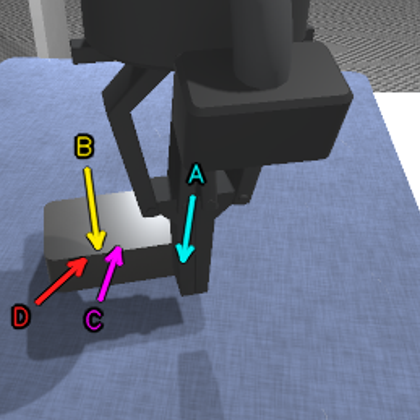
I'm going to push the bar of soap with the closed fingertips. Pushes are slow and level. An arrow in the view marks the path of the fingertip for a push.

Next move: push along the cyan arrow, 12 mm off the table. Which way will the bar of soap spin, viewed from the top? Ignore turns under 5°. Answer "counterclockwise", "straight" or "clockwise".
clockwise
